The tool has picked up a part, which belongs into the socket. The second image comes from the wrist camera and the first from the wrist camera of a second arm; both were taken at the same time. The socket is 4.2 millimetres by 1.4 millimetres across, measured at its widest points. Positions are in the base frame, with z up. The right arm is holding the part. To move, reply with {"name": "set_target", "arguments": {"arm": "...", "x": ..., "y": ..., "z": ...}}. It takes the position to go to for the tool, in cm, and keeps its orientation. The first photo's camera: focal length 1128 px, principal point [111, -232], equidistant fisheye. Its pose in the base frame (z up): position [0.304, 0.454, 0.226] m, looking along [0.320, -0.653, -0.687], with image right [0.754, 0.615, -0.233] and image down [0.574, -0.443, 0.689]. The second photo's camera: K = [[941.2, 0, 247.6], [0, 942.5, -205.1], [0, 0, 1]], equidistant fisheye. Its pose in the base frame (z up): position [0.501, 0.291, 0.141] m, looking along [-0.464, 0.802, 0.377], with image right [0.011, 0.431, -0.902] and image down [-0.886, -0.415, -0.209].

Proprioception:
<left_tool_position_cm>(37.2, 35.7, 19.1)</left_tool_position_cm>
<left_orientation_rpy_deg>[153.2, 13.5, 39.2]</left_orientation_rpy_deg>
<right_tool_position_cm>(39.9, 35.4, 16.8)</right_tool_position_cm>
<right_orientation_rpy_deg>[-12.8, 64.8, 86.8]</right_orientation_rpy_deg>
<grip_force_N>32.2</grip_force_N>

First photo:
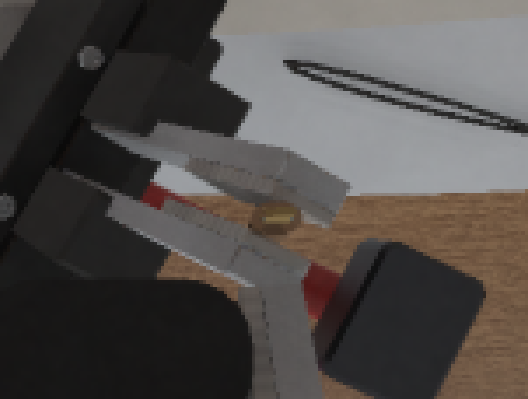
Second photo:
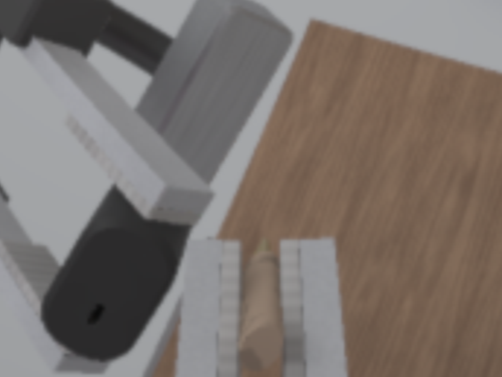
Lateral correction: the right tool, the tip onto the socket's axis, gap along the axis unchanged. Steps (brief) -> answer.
Now at (39.9, 35.4, 16.8)
Move by (-1.2, -1.6, 2.0)
x: 39.9 - 1.2 = 38.7
y: 35.4 - 1.6 = 33.8
z: 16.8 + 2.0 = 18.8
=> {"name": "set_target", "arguments": {"arm": "right", "x": 38.7, "y": 33.8, "z": 18.8}}
